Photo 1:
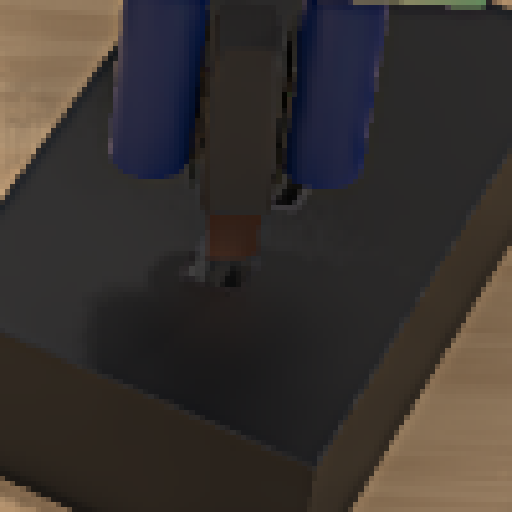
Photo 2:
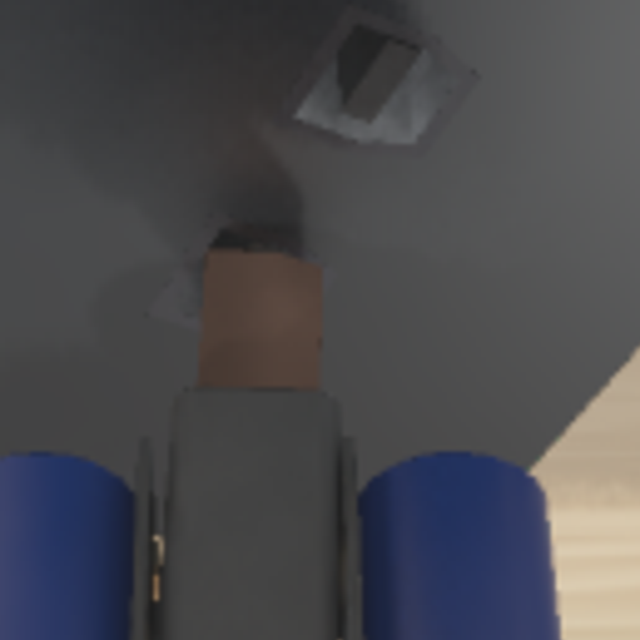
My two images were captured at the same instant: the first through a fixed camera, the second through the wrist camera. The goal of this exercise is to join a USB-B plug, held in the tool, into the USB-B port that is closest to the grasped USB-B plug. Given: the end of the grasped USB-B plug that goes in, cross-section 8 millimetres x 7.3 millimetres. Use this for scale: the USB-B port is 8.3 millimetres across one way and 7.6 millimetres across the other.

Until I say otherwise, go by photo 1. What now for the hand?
Tilt the USB-B plug's tail end 3.5° away from the viewer, pivoting on its tip. Roll it 25.5° clockwise, as seen from its tail end. Move the USB-B plug 0.8 mm to the left and 2.7 mm toward the viewer. Then push it straight in.
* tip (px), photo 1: (231, 238)
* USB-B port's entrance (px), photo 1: (222, 265)
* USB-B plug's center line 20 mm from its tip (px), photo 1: (238, 150)
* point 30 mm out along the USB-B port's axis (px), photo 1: (241, 123)
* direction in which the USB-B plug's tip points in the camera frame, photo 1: [0.11, 0.66, 0.74]
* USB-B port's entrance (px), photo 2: (247, 286)
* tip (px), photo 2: (264, 291)
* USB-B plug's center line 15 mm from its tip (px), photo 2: (255, 480)
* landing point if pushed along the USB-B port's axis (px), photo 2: (264, 257)
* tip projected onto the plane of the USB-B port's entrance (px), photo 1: (229, 252)

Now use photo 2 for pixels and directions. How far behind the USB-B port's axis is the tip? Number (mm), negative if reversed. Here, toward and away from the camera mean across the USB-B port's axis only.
-2.6
